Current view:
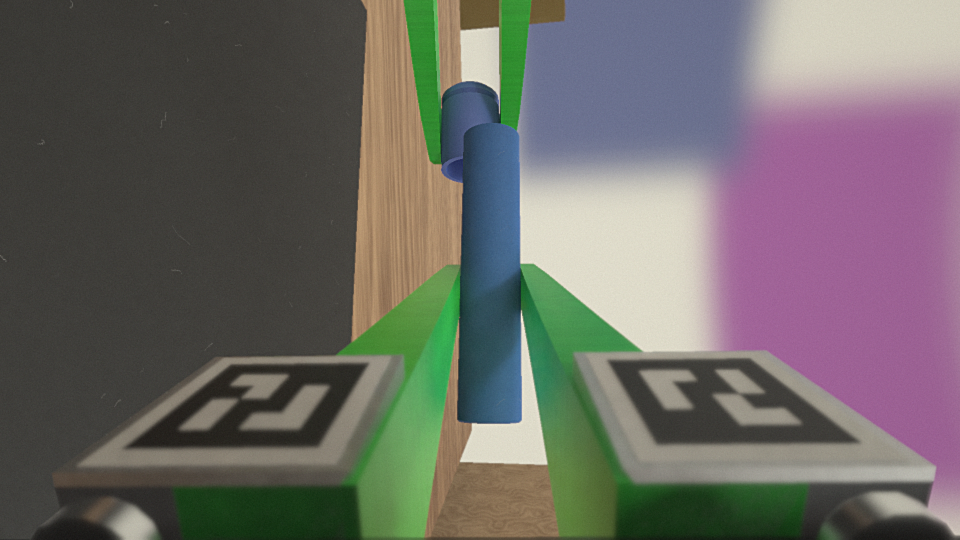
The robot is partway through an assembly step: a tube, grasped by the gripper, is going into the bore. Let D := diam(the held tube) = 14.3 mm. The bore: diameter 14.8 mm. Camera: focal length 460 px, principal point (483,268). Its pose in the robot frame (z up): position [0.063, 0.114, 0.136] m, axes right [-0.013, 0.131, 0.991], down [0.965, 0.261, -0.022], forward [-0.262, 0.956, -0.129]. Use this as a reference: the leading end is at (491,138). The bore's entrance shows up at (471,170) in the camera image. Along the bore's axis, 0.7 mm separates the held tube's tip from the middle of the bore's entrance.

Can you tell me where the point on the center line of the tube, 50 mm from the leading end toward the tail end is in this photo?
(490,334)
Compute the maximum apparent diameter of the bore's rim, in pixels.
50 px
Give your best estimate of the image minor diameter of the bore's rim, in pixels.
23 px
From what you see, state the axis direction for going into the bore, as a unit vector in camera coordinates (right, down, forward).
[-0.02, -0.96, 0.27]
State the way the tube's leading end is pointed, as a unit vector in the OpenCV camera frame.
[0.01, -0.97, 0.25]
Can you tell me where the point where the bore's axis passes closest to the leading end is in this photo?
(471,172)
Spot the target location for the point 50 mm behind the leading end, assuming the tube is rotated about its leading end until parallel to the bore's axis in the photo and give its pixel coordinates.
(496,334)
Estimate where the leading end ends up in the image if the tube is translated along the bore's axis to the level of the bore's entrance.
(491,135)
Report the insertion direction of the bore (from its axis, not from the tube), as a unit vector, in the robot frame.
[-1.00, 0.00, -0.03]
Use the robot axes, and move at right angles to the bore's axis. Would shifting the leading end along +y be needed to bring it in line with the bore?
Yes
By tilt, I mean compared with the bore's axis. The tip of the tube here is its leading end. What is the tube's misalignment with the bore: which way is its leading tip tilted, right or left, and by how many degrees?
Right, 2 degrees
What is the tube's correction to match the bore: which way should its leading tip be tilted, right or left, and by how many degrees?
Left, 2 degrees
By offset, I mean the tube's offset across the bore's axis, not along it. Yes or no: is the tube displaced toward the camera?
Yes
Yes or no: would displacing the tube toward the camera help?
No
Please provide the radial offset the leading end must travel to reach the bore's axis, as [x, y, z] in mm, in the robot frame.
[0.3, 17.6, -8.1]
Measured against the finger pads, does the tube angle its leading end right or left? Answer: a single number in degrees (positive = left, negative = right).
-1
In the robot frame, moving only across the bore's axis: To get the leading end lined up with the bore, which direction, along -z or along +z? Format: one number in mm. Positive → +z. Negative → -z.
-8
